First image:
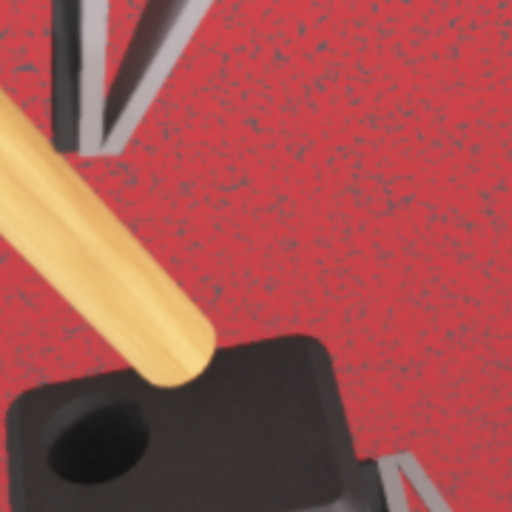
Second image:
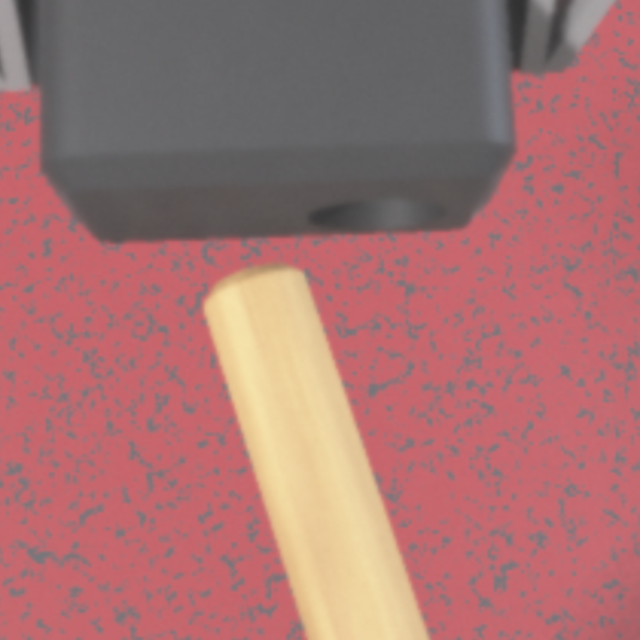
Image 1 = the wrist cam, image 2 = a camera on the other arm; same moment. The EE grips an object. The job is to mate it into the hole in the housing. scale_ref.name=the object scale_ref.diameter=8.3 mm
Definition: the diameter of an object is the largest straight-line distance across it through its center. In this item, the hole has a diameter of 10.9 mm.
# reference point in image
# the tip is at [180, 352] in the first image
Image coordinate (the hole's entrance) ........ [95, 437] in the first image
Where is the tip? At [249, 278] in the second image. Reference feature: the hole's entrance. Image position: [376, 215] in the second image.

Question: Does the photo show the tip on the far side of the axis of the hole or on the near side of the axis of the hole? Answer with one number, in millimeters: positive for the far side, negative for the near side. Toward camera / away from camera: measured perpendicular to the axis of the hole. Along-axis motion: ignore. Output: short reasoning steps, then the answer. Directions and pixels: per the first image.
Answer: The first image: tip at [180, 352], hole at [95, 437]
The second image: tip at [249, 278], hole at [376, 215]
Let g be the gap along the axis, d the offset away from the first image's camera, and s the offset to the right in the first image
s ≈ 10.6 mm
In the first image it looks 4.6 mm out along the axis: 0.61 g + 0.79 d - 0.05 s = 4.6
In the second image it looks 4.5 mm out along the axis: 0.98 g + 0.2 d + 0.02 s = 4.5
Solving: g = 3.6 mm, d = 3.7 mm
Final answer: 3.7

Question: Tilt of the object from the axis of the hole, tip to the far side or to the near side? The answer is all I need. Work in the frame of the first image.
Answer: Far side

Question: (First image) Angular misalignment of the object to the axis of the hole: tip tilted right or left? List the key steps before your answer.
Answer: Tip at [180, 352]
30 mm back along its center line: [25, 188]
If it were straight, that would be at [114, 132]
The difference has a component of 102.9 px left
At about 11.86 px/mm, that's 102.9 / 11.86 = 8.7 mm
Its rear end leans asin(8.7 / 30) = 17° that way, so its tip points right
Final answer: Right
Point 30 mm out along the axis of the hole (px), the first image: [15, 231]
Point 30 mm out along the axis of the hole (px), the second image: [398, 631]
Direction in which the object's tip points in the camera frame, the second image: [-0.31, -0.88, 0.36]
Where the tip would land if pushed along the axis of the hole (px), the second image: [248, 233]
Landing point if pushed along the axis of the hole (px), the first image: [187, 375]

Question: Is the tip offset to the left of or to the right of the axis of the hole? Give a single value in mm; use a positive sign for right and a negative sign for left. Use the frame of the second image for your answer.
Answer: -10.0

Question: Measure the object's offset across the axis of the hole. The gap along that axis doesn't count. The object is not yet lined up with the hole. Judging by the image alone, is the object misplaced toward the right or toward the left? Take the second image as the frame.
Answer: Toward the left
